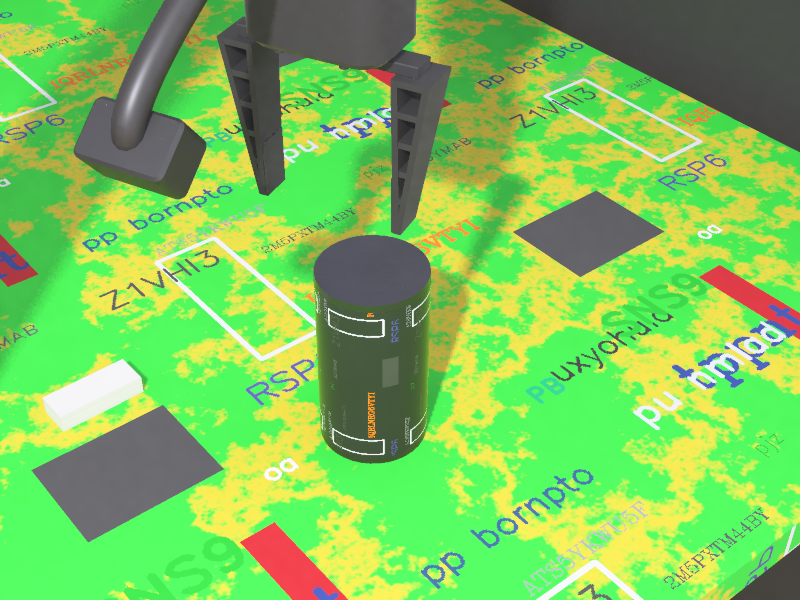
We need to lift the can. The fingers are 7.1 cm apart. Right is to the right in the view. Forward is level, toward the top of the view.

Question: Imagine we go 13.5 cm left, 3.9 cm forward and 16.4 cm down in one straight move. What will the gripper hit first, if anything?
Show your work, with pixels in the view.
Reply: Path of the gripper's tip: (336, 205) to (127, 387)
Height above the table: 18.4 cm to 2.1 cm
Nothing is in the way.
Answer: Nothing
